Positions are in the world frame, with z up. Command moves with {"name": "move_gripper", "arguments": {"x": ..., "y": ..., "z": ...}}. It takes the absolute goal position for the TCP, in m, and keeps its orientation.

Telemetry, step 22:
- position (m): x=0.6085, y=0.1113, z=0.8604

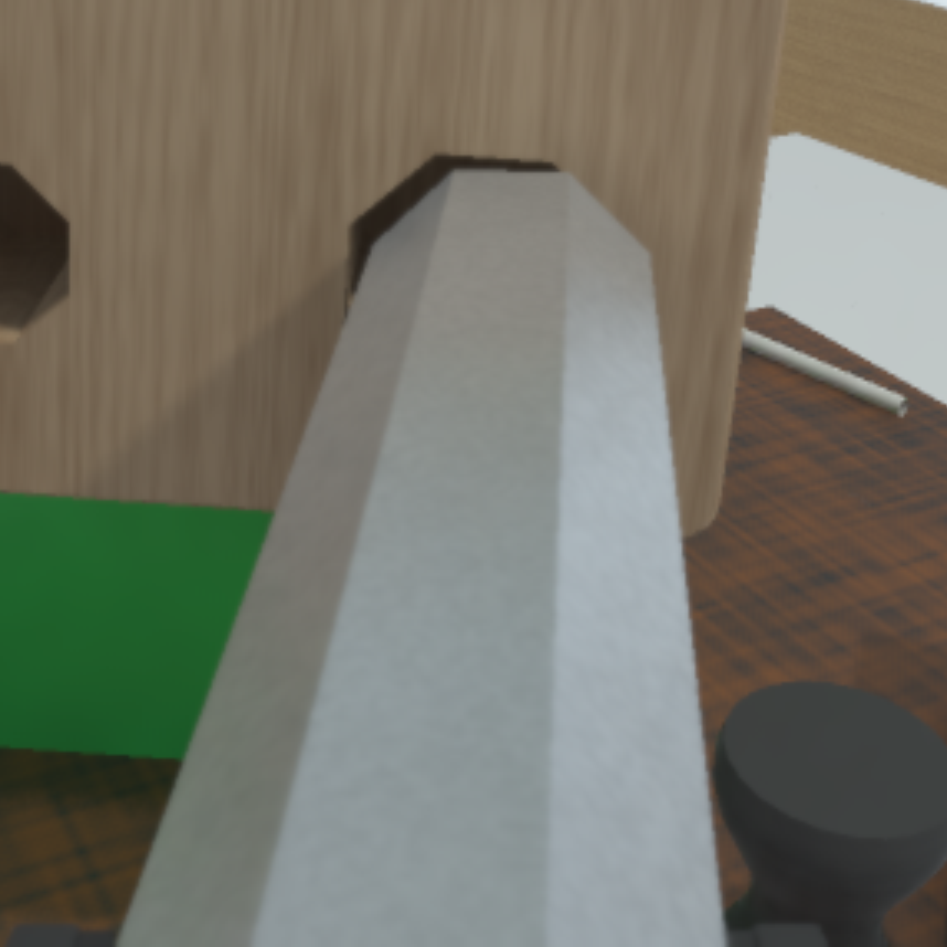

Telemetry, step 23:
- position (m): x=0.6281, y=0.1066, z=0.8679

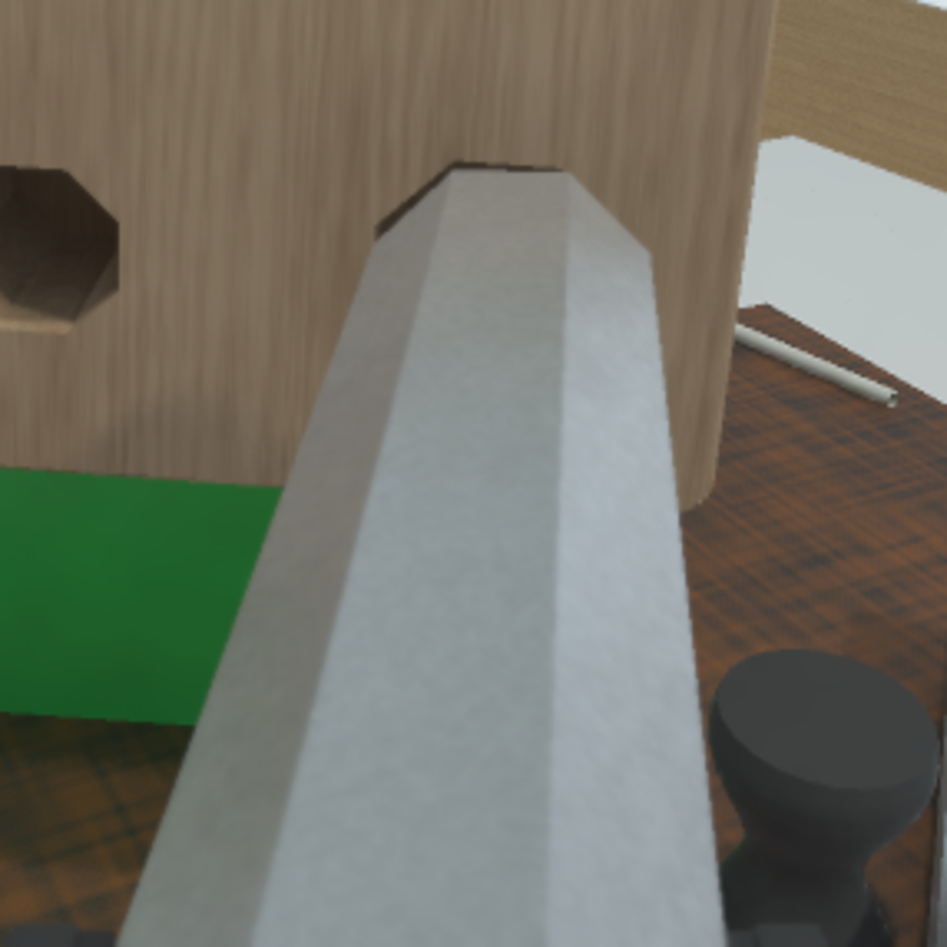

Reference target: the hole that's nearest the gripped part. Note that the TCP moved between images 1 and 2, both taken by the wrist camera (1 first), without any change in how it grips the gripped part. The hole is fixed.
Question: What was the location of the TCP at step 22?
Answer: x=0.6085, y=0.1113, z=0.8604
